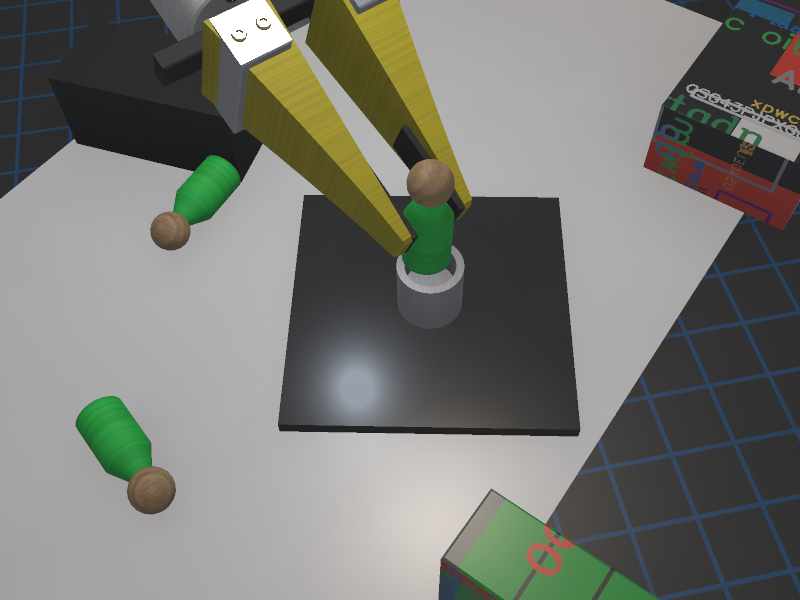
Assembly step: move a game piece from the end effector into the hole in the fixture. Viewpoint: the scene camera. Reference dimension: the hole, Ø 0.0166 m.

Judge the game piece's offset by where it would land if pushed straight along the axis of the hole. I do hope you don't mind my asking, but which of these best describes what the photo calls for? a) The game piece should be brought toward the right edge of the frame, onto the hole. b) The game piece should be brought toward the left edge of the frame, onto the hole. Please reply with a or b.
a
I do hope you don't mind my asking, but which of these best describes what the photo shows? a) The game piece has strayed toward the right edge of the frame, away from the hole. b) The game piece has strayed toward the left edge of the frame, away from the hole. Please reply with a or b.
b
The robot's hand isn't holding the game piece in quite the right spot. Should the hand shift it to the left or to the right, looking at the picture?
It should shift it to the right.
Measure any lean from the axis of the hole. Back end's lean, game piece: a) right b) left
a
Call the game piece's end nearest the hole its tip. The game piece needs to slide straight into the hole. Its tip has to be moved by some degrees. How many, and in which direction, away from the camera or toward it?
3 degrees, away from the camera.
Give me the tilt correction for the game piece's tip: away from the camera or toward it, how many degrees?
Away from the camera, 3°
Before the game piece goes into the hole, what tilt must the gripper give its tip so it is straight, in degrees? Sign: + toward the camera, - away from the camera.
-3°
